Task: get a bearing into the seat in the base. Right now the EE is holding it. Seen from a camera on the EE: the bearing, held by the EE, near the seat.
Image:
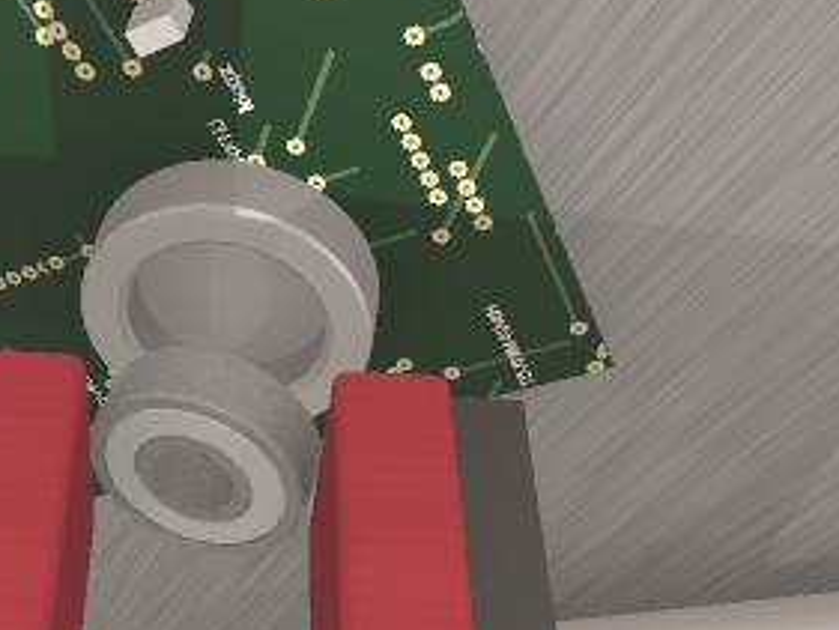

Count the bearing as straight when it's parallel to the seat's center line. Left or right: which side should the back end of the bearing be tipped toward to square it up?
Right
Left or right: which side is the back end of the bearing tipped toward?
Left
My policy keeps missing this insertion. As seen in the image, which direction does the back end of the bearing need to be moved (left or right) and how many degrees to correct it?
Right, 9 degrees
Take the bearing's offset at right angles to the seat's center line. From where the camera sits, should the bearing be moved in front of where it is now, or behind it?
behind
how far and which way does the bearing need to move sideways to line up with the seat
1.4 mm left
